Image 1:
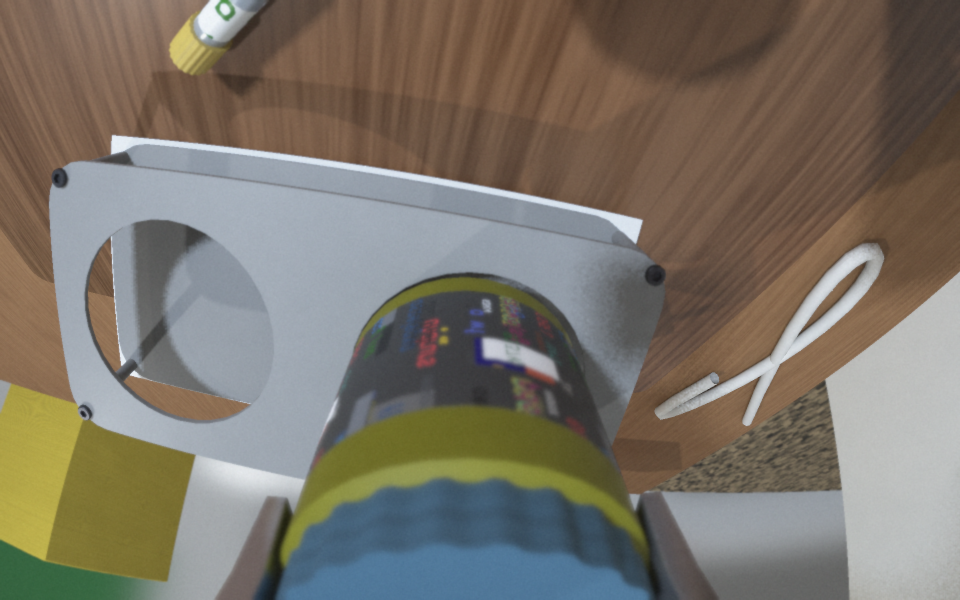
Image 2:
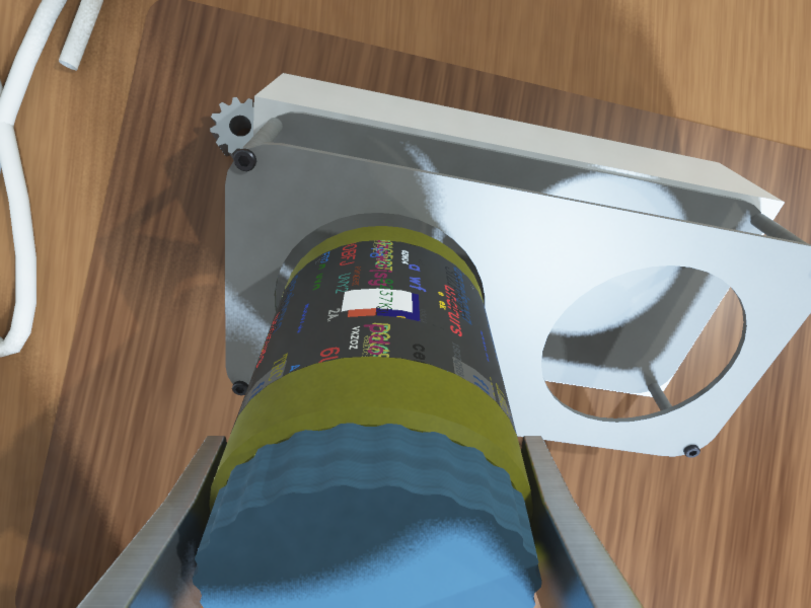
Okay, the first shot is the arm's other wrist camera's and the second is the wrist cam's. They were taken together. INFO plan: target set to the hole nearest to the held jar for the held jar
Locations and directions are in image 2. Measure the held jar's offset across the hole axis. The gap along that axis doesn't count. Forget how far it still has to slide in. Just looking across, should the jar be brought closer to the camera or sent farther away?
closer
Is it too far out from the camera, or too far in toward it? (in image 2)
Too far out from the camera, 1.1 mm.
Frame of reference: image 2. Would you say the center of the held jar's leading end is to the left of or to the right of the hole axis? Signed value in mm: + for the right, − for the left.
+1.2
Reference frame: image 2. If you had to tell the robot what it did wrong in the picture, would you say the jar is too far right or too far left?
I'd say it's too far right.
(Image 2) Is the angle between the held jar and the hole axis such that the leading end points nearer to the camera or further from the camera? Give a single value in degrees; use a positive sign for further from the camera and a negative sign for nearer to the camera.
0
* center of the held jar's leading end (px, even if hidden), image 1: [464, 381]
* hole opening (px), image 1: [467, 384]
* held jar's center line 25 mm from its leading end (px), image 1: [464, 434]
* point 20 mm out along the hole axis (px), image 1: [469, 425]
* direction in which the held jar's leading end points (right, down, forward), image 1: [-0.02, -0.38, 0.93]
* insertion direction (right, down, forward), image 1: [-0.02, -0.38, 0.93]
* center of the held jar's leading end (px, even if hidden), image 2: [383, 314]
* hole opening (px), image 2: [380, 310]
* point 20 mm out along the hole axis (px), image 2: [377, 349]
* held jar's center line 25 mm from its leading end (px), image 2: [380, 364]
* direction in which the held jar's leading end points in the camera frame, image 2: [-0.01, -0.55, 0.84]
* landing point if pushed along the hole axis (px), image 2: [383, 313]
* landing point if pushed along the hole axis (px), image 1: [464, 381]
